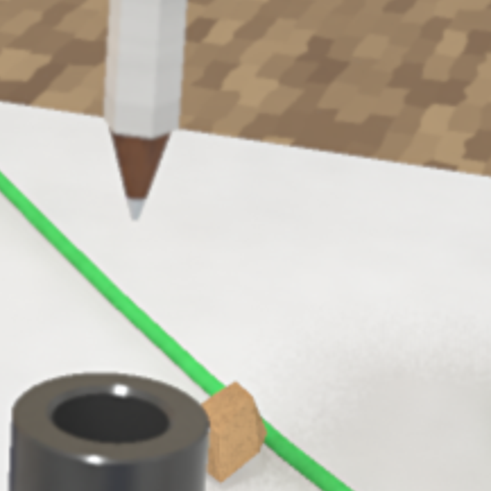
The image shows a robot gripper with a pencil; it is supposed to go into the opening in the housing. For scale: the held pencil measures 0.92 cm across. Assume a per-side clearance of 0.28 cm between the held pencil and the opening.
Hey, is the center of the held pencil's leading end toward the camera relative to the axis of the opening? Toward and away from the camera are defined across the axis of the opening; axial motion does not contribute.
yes
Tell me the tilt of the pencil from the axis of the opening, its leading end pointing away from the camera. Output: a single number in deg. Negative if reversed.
0.0
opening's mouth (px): (110, 414)
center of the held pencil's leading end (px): (135, 219)
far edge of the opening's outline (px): (112, 388)
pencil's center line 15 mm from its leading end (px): (142, 102)
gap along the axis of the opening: 27 mm
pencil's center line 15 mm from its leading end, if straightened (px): (142, 102)
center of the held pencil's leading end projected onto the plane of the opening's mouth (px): (122, 421)
